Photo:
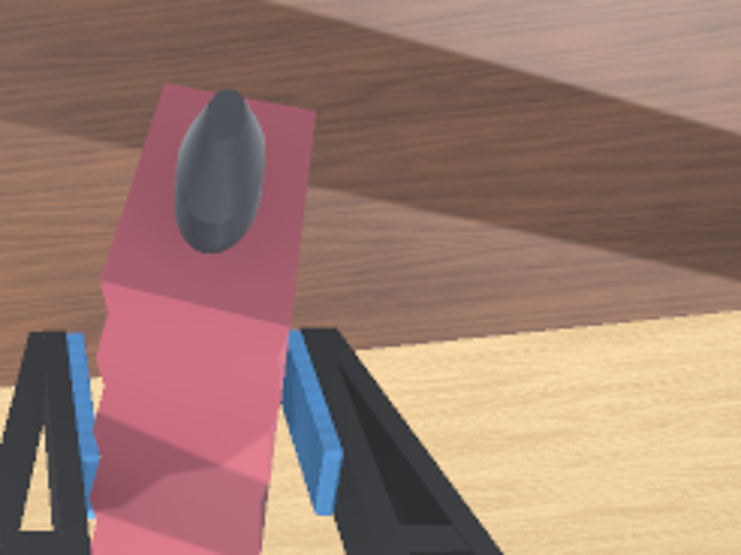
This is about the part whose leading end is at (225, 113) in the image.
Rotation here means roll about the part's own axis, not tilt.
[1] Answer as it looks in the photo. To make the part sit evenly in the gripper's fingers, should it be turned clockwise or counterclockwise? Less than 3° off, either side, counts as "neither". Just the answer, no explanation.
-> Counterclockwise
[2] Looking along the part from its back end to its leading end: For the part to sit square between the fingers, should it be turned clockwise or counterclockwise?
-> Clockwise
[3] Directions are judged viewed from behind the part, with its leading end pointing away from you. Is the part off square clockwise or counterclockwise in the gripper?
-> Counterclockwise
